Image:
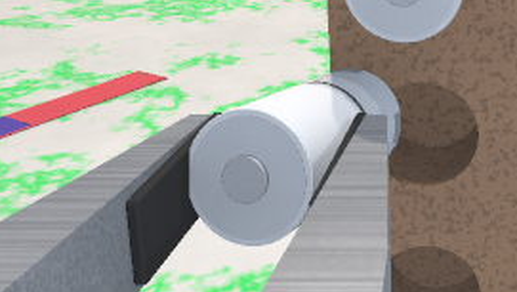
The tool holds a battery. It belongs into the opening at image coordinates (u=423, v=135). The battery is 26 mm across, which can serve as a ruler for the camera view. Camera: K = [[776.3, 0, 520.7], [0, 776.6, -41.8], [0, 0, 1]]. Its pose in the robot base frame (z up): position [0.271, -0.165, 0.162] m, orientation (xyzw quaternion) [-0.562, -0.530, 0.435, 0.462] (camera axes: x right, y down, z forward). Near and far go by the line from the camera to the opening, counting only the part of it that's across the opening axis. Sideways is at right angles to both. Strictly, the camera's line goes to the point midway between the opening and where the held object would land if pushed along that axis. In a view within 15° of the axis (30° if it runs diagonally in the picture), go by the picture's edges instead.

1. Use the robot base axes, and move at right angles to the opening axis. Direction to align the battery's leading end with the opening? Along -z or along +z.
-z
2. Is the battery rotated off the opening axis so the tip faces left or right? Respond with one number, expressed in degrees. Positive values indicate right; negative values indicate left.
14
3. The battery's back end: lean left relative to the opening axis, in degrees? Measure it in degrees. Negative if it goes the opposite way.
14
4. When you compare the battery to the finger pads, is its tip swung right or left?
Right
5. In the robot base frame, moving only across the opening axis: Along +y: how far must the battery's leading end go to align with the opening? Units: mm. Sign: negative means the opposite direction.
16.9
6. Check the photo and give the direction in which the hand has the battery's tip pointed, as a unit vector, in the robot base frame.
[-0.96, 0.24, -0.18]
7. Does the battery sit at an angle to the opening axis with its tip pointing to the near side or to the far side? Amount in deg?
Far side, 6 degrees
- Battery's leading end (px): (352, 119)
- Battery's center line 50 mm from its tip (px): (247, 177)
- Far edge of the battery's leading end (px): (332, 165)
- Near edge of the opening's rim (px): (443, 86)
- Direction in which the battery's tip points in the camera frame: [0.18, -0.01, 0.98]
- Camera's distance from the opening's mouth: 20.7 cm
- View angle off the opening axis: 25 degrees
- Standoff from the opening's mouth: 4.9 mm
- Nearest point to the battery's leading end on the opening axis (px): (420, 143)
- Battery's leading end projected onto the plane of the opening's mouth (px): (356, 112)
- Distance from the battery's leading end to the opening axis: 18.1 mm
